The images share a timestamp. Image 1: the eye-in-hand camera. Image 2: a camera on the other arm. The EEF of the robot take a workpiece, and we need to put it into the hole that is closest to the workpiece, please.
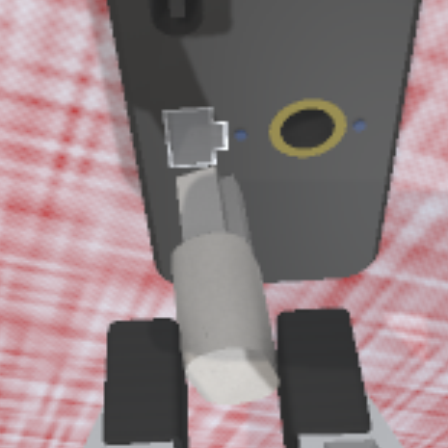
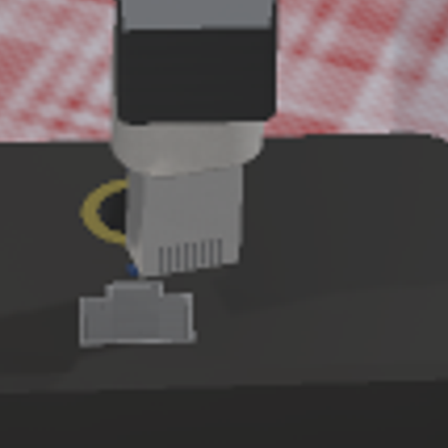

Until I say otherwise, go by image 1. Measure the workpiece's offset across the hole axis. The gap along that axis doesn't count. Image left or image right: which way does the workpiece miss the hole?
Image right
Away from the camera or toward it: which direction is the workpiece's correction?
Toward the camera.
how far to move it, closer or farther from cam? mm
closer, 5.3 mm
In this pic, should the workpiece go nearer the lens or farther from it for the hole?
Nearer
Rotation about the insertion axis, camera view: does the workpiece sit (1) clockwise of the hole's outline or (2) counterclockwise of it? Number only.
2
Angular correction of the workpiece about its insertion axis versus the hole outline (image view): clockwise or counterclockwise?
clockwise
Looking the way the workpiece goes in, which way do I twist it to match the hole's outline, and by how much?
Clockwise, 14.8°
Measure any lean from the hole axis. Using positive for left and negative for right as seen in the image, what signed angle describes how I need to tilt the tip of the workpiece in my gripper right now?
-3.7°
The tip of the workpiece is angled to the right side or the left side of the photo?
It is angled to the left side.
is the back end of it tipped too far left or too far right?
right
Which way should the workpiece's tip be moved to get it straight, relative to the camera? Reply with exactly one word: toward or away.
away
